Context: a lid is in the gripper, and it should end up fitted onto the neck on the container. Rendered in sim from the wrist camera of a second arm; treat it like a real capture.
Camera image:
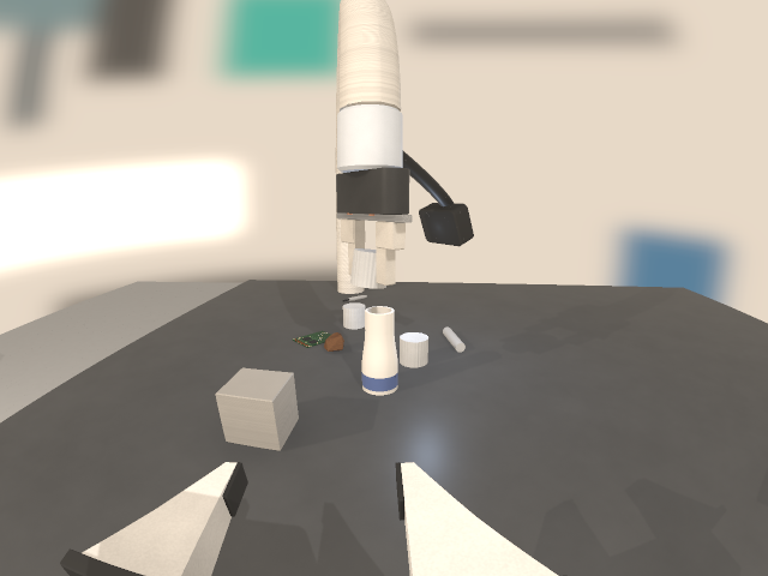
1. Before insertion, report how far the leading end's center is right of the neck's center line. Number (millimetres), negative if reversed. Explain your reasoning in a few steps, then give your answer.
Leading end at (368, 284), neck at (379, 310)
Gap along the axis ≈ 25.1 mm
Pushed straight on, it lands at (368, 312)
Its miss has a component of 10.8 px left
Scale that way ≈ 1.11 px/mm
Offset = 10.8 / 1.11 = 9.7 mm
Answer: -9.7

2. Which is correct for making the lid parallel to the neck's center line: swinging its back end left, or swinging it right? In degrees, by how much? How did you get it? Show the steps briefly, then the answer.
Leading end at (368, 284)
20 mm back along its center line: (370, 262)
If it were straight, that would be at (368, 262)
The difference has a component of 2.7 px right
At about 1.15 px/mm, that's 2.7 / 1.15 = 2.3 mm
Its back end leans asin(2.3 / 20) = 7° that way, so its leading end points left
Answer: left, 7 deg

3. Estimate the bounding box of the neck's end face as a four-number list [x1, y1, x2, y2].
[365, 306, 393, 314]

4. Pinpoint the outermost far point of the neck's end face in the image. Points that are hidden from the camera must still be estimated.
(379, 306)

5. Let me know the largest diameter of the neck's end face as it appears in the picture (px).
28 px

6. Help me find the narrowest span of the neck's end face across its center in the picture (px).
8 px

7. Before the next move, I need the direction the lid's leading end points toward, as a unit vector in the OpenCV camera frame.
[-0.11, 0.98, 0.19]

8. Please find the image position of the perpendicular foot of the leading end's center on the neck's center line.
(379, 283)
